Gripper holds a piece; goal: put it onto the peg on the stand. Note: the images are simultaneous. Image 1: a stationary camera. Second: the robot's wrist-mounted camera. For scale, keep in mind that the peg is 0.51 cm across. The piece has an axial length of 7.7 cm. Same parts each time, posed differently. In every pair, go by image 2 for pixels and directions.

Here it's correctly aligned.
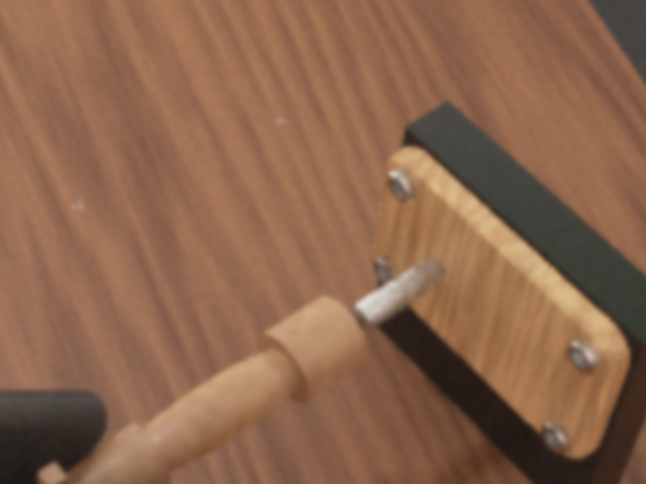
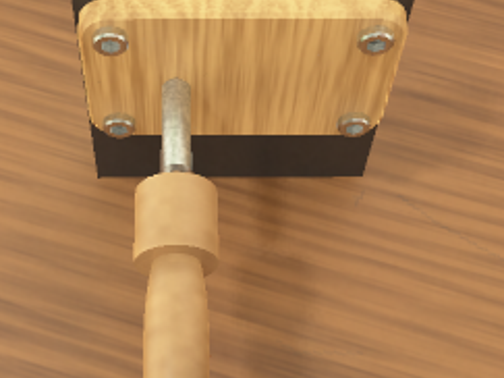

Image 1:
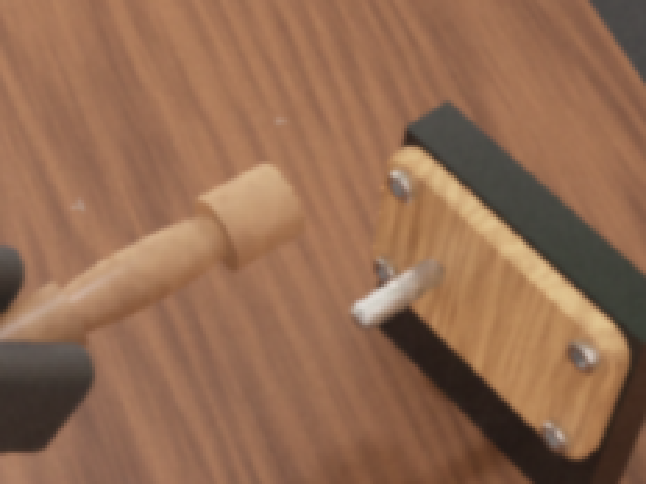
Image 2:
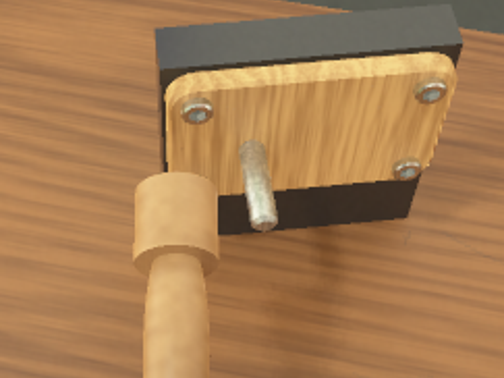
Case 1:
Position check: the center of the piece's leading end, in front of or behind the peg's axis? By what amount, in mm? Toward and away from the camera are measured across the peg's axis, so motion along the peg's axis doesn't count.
22.0 mm in front

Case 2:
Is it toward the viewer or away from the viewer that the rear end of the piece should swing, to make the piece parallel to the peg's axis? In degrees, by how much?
4° toward

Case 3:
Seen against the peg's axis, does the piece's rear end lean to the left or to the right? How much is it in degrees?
6° left

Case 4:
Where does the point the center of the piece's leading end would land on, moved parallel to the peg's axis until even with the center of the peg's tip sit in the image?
(173, 171)
